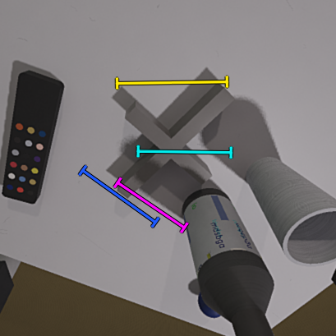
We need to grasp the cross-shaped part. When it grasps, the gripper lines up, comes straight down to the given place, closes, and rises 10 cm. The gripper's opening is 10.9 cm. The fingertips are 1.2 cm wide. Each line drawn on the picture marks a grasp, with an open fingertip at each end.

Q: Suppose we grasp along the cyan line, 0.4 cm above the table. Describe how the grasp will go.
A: It's held firmly, and lifts cleanly.
